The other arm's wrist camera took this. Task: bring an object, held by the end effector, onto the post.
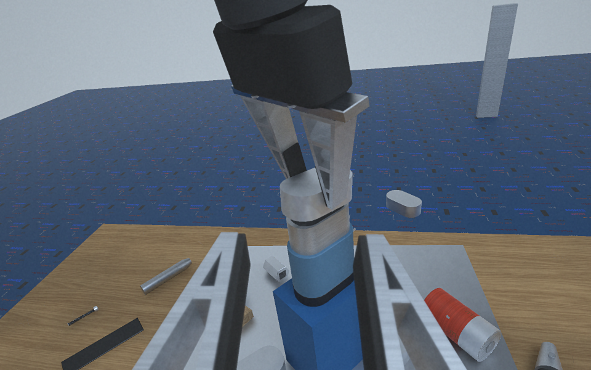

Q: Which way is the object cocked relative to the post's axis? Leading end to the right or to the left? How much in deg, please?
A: 4° left

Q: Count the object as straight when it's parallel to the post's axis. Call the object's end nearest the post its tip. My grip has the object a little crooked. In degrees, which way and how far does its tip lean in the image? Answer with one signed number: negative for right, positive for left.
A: 4°

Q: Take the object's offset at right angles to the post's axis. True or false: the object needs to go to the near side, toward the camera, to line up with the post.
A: False

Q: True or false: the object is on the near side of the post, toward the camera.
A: True

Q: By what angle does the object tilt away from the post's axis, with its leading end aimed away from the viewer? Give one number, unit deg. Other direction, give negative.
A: -3

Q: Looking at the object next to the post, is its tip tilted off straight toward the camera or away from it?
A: Its tip is tilted off toward the camera.

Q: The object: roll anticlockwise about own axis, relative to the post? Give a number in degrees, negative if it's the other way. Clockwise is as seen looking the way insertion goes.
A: 0

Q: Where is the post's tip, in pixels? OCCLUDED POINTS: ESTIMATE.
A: (318, 209)

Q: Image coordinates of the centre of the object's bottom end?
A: (317, 203)

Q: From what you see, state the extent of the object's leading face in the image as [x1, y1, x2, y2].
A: [282, 187, 351, 221]

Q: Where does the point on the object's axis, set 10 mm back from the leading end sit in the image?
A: (317, 190)

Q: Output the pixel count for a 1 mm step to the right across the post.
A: 1.4

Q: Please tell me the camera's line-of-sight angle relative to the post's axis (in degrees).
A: 56

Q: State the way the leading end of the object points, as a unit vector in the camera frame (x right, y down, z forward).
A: [0.05, 0.89, 0.46]

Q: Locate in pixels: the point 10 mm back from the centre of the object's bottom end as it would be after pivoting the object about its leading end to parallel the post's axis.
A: (316, 190)

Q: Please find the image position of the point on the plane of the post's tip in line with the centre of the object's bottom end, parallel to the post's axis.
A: (318, 213)
